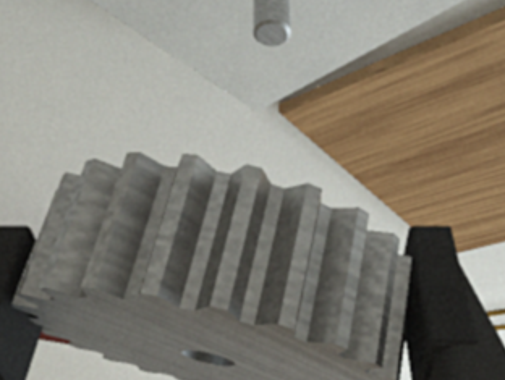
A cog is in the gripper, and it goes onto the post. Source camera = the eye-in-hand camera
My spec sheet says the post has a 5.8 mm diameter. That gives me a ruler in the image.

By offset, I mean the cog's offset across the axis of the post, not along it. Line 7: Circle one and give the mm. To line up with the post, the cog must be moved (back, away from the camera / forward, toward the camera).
Forward, toward the camera, 2.6 mm
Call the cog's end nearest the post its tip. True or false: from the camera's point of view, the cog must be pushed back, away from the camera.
False
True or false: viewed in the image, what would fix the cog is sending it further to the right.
True
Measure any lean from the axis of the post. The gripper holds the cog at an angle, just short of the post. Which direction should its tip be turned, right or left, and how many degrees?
Left, 12 degrees
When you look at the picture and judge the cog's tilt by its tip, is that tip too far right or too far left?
The tip is too far right.
